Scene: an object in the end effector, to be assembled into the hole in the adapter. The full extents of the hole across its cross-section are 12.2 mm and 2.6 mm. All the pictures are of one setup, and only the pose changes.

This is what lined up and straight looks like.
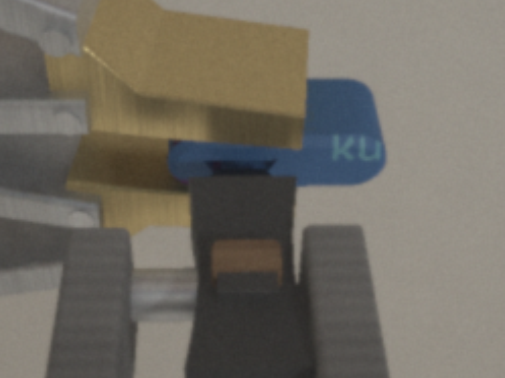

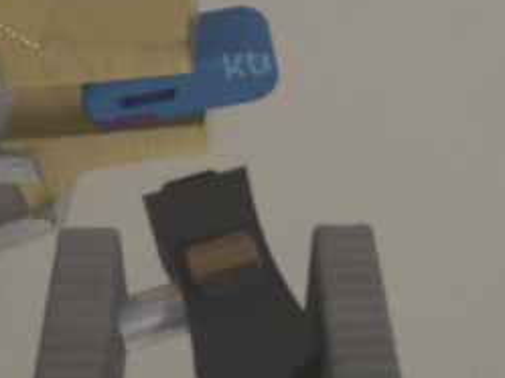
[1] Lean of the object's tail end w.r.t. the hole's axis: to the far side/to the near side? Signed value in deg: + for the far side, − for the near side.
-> -1.8

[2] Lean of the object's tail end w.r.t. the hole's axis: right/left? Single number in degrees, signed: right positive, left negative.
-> 10.8

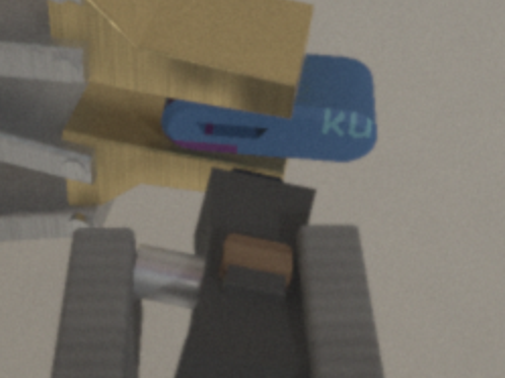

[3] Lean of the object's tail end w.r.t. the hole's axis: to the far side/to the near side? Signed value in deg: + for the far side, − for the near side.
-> -1.9

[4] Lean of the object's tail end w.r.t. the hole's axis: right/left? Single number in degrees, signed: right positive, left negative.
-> -0.8

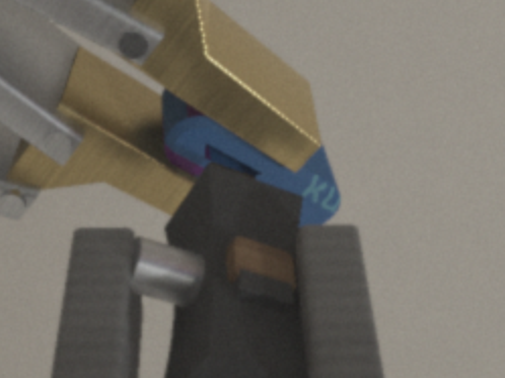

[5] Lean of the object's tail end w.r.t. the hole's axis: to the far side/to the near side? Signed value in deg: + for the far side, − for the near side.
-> 6.6

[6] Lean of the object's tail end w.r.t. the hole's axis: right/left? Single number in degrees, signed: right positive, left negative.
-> -5.9

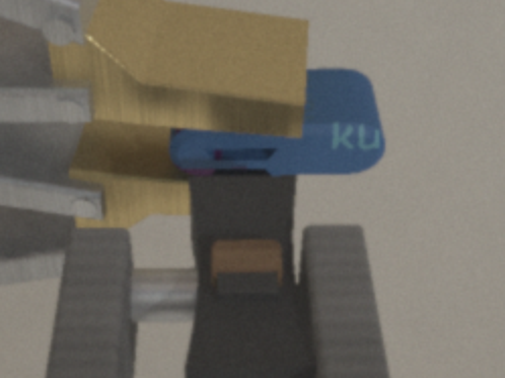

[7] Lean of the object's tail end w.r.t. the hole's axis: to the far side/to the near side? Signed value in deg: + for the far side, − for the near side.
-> 0.2

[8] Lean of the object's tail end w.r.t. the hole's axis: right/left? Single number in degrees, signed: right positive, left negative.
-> 0.0

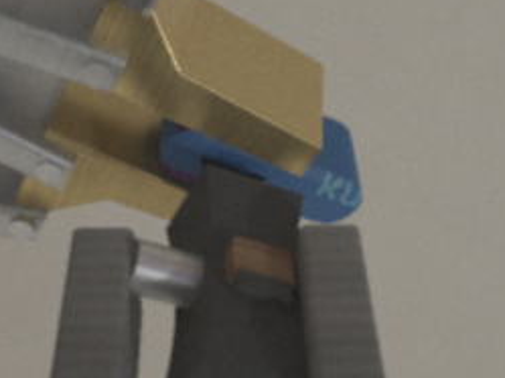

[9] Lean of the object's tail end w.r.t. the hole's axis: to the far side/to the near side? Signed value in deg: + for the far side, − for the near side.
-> -0.1

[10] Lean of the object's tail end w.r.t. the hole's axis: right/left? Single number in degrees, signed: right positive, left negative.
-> 0.1
